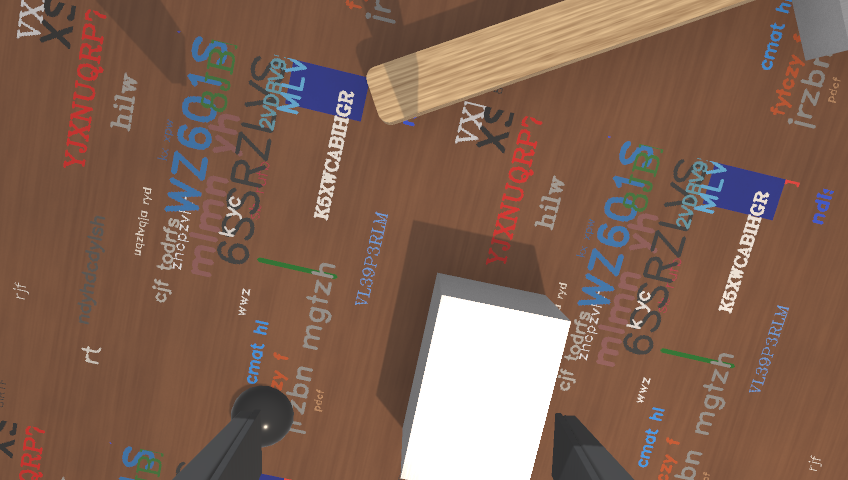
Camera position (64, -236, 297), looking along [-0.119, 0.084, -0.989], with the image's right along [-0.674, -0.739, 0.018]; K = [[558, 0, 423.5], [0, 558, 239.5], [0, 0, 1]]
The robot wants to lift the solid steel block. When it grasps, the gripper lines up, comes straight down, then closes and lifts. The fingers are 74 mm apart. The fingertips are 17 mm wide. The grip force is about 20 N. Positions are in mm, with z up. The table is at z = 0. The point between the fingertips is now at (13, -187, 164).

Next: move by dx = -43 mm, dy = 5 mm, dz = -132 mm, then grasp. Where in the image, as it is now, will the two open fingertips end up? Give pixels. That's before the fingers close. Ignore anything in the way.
(387, 373) and (535, 375)

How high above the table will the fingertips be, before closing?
31 mm

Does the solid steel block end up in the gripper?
No.

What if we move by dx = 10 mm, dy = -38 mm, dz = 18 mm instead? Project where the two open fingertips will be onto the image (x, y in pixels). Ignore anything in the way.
(331, 336) and (675, 341)

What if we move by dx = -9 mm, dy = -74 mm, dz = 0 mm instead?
(505, 271) and (804, 277)

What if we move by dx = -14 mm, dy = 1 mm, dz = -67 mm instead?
(334, 378) and (531, 381)

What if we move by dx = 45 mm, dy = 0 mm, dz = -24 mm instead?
(173, 290) and (431, 294)

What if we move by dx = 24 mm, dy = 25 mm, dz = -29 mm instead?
(172, 390) and (417, 393)

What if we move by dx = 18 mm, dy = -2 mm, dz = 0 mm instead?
(215, 387) and (512, 391)

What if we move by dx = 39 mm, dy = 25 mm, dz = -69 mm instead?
(188, 318) and (388, 321)
